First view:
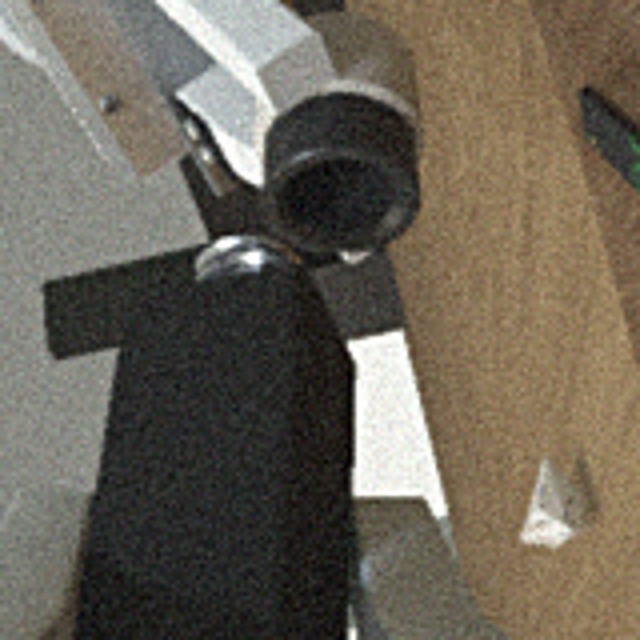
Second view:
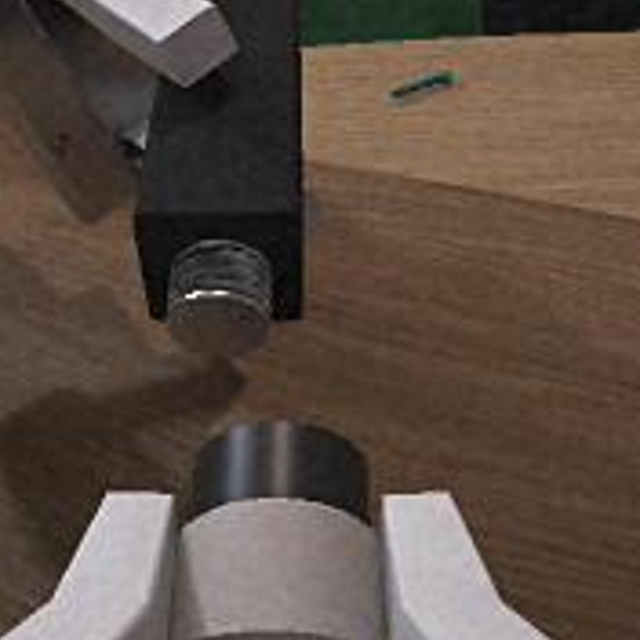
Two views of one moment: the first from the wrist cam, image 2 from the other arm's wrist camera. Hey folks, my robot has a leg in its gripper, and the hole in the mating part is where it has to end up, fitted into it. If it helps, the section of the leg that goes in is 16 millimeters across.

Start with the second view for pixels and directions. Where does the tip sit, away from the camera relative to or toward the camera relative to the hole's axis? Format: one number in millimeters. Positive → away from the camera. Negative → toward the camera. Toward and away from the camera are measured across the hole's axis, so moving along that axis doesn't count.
-10.5

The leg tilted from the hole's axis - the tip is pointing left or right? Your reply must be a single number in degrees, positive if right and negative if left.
1

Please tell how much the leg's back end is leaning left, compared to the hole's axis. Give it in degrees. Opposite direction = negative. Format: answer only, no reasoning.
1

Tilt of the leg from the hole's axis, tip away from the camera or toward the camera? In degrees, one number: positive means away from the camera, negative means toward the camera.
2

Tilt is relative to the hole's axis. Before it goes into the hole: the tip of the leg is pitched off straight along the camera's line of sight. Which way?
Away from the lens

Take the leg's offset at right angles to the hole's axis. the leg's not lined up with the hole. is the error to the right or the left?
to the left

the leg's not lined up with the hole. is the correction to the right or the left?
to the right
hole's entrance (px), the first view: (342, 205)
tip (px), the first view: (250, 268)
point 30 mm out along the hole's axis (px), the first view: (347, 364)
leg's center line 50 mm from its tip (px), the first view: (221, 598)
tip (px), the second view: (218, 329)
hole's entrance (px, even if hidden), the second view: (281, 469)
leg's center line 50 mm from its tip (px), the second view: (232, 114)
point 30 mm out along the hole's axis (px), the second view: (285, 315)
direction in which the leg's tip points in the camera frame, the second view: [0.00, 0.74, -0.67]
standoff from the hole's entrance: 17.2 mm
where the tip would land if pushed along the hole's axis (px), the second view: (209, 424)
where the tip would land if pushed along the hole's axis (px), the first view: (253, 182)
